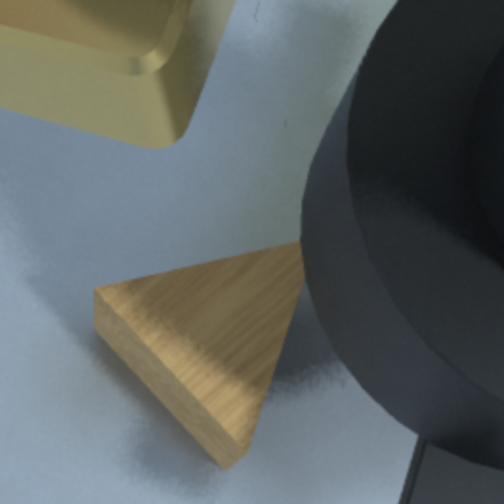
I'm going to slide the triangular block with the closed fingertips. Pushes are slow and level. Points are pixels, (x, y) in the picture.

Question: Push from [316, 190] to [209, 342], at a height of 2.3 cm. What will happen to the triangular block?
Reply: It slides, and turns clockwise by about 35° (seen from above).
